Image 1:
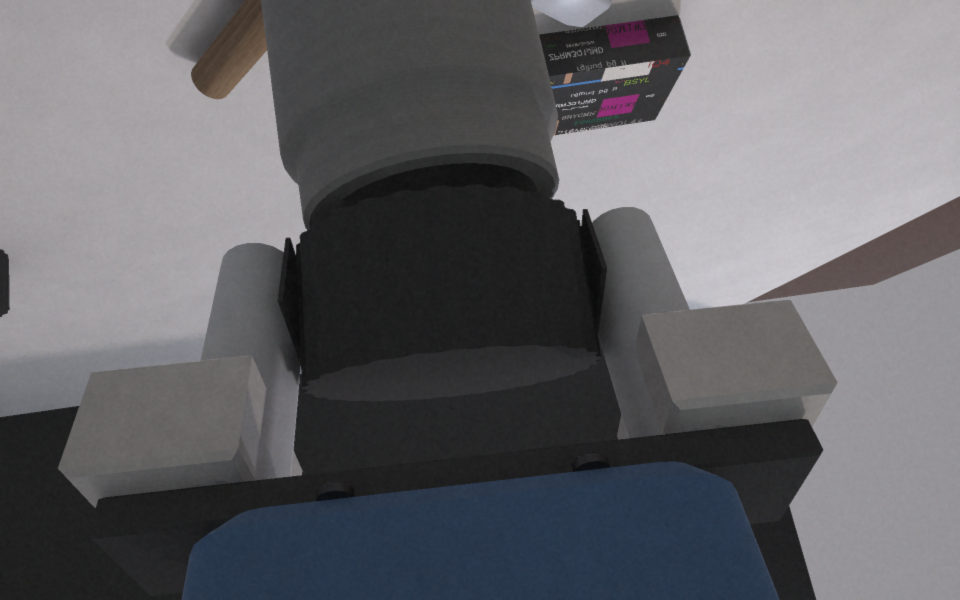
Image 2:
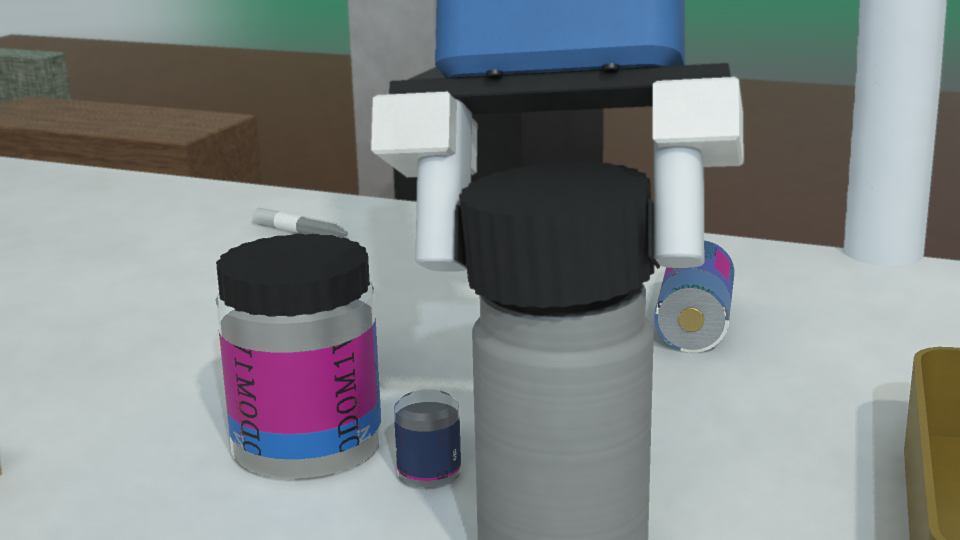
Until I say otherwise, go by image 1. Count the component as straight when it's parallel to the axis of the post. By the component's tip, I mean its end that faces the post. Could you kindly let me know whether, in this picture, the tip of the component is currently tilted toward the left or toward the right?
The tip is tilted toward the right.
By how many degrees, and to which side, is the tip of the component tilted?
4° to the right
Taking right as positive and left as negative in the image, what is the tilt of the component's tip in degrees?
4°
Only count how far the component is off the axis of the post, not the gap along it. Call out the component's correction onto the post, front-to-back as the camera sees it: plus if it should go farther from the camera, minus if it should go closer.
-3.2 mm
